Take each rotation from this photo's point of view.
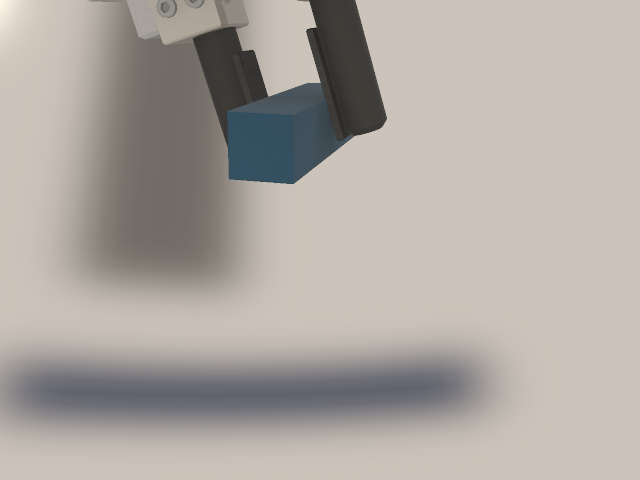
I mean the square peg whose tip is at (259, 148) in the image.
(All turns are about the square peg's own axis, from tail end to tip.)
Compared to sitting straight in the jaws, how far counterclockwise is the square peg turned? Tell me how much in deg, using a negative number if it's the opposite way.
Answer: -18
